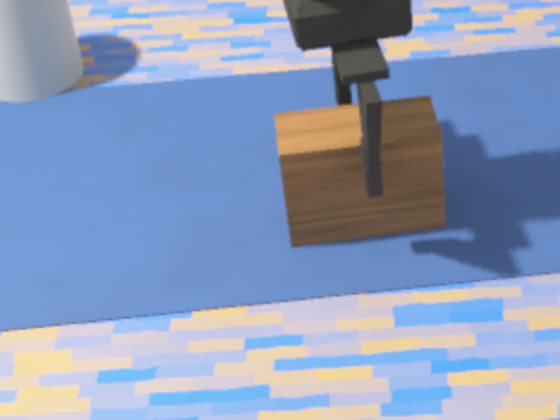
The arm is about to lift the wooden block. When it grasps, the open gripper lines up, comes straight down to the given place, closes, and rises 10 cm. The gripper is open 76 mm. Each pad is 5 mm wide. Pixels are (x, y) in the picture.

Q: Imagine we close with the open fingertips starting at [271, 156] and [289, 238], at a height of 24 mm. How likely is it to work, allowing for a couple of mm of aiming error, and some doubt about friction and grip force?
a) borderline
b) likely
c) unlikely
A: a
